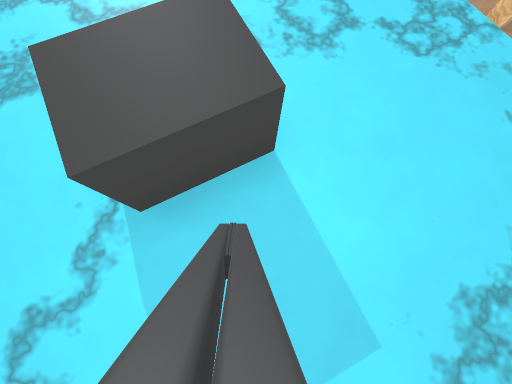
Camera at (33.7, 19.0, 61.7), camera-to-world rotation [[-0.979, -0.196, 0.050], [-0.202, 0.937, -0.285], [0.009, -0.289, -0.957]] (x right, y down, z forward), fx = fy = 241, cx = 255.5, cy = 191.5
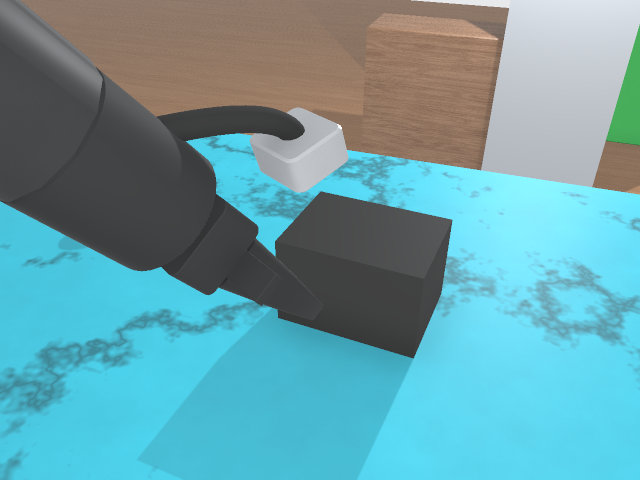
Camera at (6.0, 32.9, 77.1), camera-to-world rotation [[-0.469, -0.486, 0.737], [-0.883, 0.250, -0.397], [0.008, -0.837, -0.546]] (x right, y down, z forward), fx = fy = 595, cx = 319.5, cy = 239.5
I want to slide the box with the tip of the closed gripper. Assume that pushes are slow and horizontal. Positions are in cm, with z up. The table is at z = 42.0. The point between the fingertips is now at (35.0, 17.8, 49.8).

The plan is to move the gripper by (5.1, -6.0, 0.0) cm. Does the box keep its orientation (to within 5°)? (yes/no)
yes

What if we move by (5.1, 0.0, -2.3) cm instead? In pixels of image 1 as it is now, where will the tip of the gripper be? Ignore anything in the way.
(152, 220)

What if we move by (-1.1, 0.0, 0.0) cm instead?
(255, 237)
